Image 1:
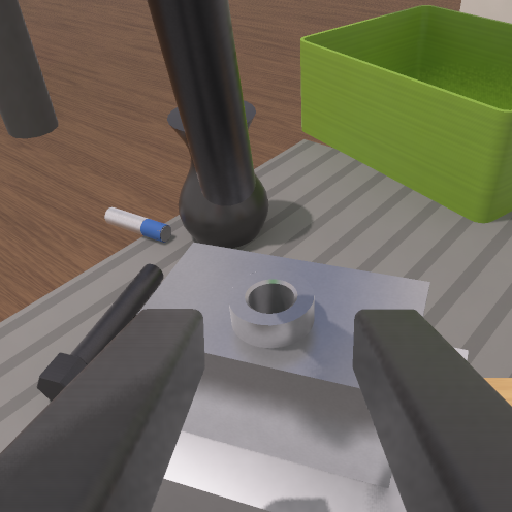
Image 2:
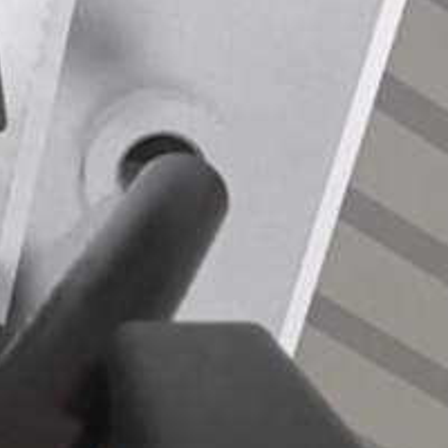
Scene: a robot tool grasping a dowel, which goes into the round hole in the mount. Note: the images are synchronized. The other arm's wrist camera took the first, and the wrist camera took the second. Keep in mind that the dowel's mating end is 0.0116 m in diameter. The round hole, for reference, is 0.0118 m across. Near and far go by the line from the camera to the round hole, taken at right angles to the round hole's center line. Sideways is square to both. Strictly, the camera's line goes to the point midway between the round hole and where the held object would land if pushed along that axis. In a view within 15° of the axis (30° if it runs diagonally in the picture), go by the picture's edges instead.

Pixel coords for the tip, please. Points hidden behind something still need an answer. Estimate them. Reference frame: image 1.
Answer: (229, 188)
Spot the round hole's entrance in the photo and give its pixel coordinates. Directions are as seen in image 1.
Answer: (271, 295)
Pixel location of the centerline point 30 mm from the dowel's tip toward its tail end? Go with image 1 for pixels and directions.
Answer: (202, 64)
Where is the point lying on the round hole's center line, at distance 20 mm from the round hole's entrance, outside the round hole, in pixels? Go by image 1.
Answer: (266, 229)
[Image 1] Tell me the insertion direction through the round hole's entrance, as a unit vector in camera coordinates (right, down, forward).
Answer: [0.05, 0.74, 0.68]
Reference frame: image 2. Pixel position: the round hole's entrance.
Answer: (161, 176)
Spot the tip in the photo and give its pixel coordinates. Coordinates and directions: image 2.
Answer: (182, 197)
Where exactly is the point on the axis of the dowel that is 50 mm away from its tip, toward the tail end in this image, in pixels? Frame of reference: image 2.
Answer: (67, 378)
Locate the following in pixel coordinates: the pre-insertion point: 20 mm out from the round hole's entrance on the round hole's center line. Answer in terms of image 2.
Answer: (180, 222)
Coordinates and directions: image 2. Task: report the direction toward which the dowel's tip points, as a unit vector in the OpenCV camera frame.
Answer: [0.34, -0.40, 0.85]
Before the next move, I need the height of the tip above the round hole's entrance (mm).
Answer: 31.1 mm
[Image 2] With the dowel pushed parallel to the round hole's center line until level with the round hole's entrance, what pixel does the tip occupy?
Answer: (151, 127)
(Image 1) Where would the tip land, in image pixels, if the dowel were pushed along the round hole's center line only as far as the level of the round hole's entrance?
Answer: (242, 298)
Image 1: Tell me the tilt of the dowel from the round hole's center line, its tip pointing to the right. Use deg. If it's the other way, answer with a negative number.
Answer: 3
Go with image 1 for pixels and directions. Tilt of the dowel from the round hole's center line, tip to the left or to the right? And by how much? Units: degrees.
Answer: Right, 3°
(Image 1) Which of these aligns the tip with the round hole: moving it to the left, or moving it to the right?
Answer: Right
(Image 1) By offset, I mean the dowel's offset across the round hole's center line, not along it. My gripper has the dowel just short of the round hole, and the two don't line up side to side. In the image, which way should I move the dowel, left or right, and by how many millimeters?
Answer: Right, 7.3 mm
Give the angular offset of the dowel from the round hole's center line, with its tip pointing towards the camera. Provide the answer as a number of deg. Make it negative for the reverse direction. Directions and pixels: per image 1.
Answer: -19
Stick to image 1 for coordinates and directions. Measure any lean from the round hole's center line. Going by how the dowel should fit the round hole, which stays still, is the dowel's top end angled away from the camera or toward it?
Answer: The top end is angled 19 degrees toward the camera.
